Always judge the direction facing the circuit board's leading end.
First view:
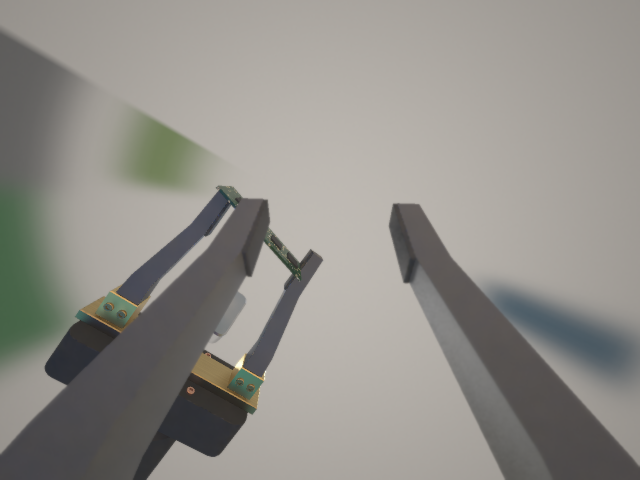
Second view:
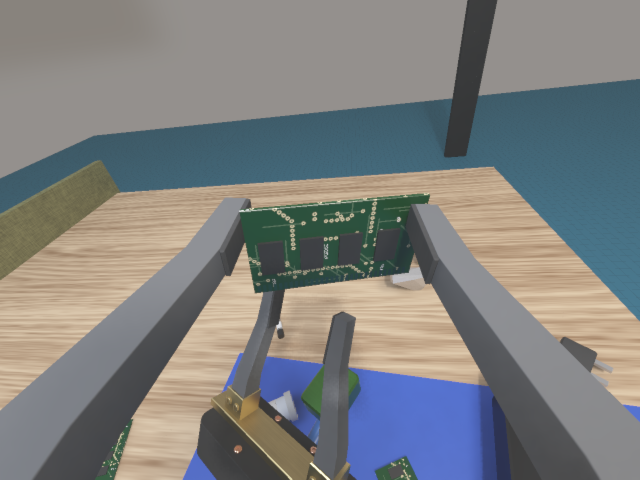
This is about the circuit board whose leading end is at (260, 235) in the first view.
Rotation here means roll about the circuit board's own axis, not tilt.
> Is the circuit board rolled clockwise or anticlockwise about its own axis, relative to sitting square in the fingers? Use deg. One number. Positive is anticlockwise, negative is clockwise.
-14
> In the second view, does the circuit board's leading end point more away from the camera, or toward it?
away
